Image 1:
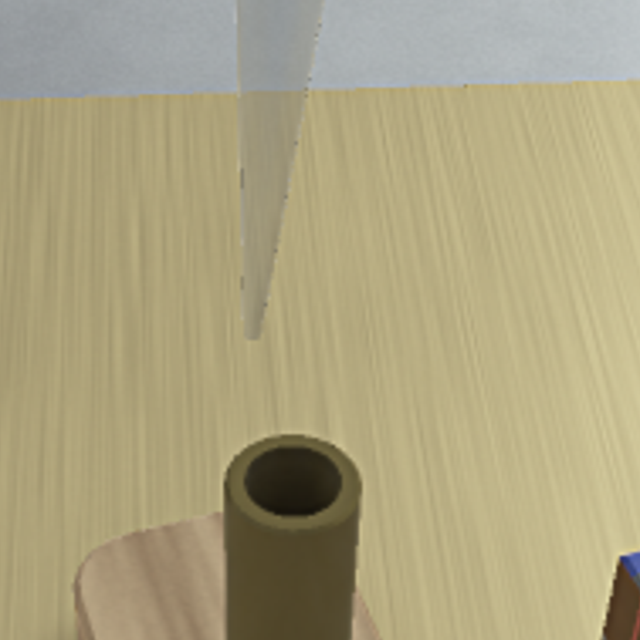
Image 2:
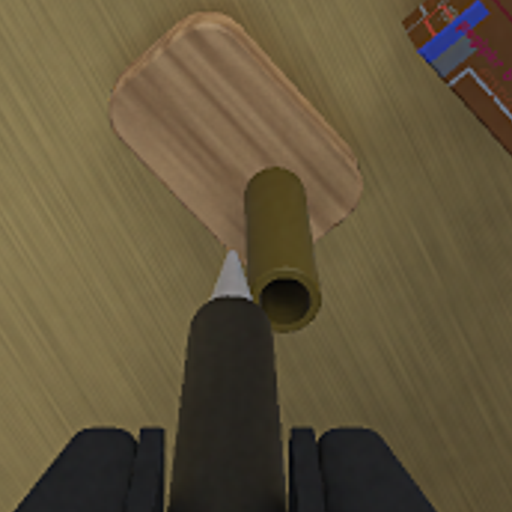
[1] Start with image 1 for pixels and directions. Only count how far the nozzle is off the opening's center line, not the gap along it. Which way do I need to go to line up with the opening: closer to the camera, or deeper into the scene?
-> Closer to the camera.
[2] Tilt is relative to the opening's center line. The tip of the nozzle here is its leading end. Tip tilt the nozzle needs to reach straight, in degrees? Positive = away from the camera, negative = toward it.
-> +9.5°
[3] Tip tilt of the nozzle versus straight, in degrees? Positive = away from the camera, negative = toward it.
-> -9.5°
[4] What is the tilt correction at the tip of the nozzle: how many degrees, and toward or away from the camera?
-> 9.5° away from the camera
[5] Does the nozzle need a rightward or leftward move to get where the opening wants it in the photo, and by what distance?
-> Rightward, 4.0 mm
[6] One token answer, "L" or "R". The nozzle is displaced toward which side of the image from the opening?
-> L
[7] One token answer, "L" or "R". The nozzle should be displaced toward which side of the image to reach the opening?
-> R
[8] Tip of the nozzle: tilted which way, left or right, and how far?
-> 3.4° to the left
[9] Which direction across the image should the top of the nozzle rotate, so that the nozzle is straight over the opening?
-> Left
